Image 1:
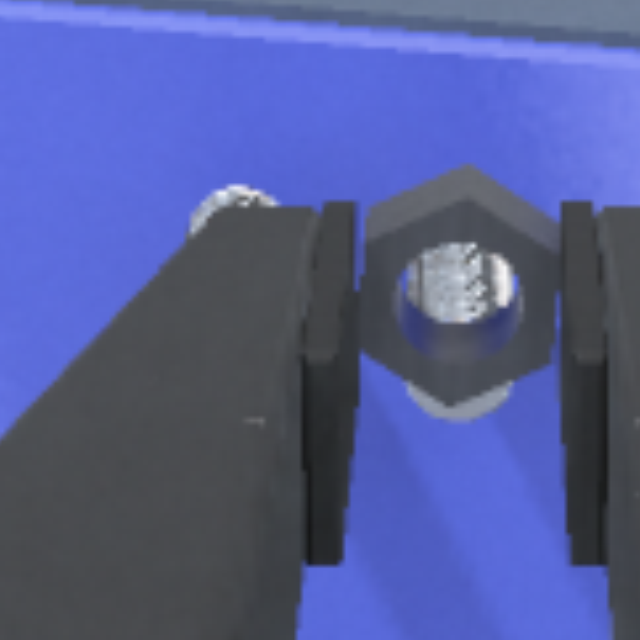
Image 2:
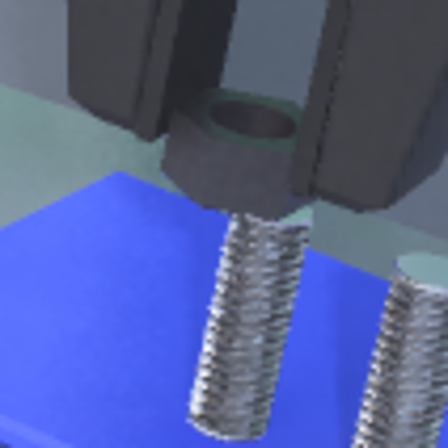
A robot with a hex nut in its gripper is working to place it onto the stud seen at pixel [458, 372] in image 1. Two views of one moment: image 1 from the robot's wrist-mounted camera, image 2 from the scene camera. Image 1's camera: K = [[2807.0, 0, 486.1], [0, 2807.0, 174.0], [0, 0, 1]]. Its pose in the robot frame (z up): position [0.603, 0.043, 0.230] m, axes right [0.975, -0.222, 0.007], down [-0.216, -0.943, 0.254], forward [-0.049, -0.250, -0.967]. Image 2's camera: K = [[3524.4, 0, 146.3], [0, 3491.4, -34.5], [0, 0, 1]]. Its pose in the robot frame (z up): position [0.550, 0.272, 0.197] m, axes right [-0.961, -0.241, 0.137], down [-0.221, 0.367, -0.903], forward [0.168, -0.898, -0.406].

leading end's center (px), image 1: [459, 265]
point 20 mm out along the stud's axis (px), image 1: [456, 501]
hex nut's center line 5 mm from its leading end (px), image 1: [458, 293]
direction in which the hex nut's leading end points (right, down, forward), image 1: [0.00, -0.34, 0.94]
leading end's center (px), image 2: [239, 187]
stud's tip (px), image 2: [274, 205]
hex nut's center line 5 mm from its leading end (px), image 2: [249, 137]
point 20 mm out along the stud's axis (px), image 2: [316, 10]
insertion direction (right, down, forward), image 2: [-0.18, 0.92, 0.33]
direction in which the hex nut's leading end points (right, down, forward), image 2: [-0.18, 0.92, 0.33]
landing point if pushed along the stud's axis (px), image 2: [228, 236]
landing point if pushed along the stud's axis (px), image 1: [460, 238]
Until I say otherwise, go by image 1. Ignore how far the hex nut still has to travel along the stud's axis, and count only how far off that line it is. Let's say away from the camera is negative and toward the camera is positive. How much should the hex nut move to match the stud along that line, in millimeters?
-10.0 mm
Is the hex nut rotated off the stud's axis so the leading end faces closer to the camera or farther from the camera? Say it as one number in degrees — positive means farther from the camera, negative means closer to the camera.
0
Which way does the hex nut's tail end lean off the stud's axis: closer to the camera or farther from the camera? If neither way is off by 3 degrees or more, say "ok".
ok
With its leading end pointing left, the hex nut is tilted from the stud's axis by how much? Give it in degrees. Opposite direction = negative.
0
